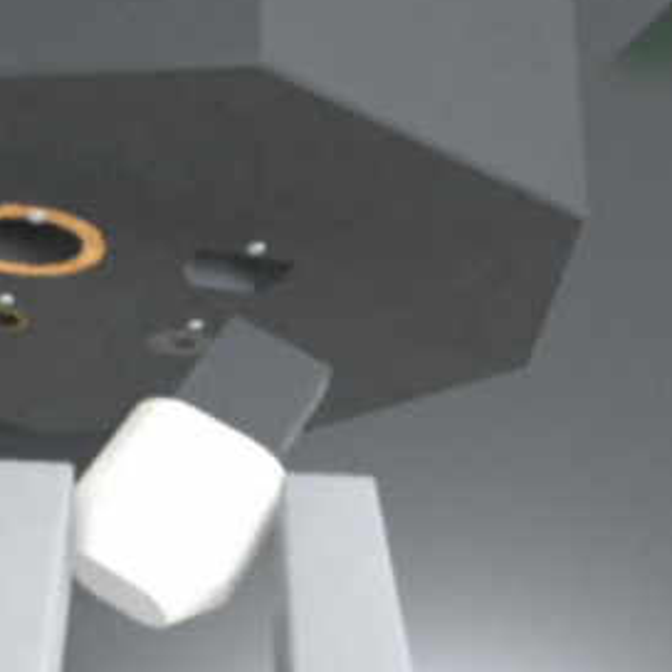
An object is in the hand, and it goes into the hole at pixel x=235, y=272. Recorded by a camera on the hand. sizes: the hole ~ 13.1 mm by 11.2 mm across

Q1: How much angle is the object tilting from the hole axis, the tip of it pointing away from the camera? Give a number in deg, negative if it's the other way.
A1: 19.4

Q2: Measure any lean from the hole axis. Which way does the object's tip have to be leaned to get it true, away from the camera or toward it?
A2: Toward

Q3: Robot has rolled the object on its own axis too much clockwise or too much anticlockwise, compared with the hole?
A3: anticlockwise

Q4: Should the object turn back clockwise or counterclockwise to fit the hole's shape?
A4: clockwise

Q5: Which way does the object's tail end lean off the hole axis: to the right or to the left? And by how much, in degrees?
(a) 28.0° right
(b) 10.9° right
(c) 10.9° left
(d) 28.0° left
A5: d

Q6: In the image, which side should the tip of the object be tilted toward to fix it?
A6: Left

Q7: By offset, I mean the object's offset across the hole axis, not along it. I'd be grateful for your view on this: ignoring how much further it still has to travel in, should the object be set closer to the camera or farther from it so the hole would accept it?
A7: farther

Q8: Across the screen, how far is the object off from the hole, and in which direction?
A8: 5.2 mm to the right

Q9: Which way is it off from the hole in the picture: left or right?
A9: Right

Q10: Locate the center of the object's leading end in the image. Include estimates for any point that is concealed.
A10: (275, 366)

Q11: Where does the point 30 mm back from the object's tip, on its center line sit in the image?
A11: (137, 562)

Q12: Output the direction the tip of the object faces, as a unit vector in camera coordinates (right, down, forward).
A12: [0.53, -0.68, 0.50]

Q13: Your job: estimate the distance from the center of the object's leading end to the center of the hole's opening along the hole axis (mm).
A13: 18.7 mm

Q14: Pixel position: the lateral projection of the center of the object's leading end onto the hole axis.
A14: (231, 407)

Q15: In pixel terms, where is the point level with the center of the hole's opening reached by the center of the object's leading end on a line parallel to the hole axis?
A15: (278, 220)
